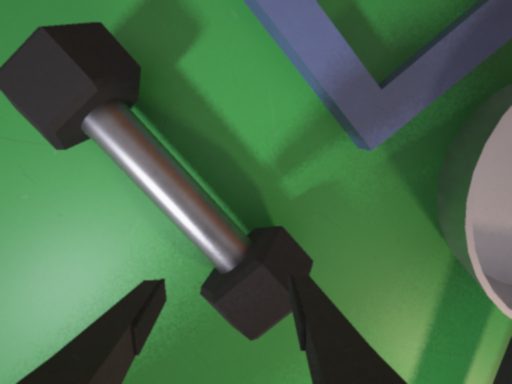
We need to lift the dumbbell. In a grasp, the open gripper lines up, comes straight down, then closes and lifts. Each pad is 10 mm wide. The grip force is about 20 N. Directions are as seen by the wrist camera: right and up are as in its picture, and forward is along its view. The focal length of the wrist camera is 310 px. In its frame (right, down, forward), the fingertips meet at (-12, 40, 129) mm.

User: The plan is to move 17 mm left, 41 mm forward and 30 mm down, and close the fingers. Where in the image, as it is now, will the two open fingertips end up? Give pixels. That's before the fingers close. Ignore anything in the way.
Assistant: (156, 320) and (249, 317)

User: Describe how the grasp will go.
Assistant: A finger hits the dumbbell on the way in.

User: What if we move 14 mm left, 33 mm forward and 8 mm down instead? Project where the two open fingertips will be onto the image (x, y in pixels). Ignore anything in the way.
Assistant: (156, 284) and (254, 281)

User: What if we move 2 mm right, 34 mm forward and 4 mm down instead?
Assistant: (189, 275) and (286, 273)

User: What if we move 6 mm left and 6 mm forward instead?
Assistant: (157, 284) and (274, 281)

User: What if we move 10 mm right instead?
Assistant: (190, 289) and (313, 285)

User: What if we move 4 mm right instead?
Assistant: (174, 289) and (297, 286)

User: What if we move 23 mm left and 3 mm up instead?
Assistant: (110, 281) and (233, 278)

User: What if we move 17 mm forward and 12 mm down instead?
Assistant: (176, 303) and (285, 300)

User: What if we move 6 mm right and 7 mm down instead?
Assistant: (180, 305) and (303, 301)
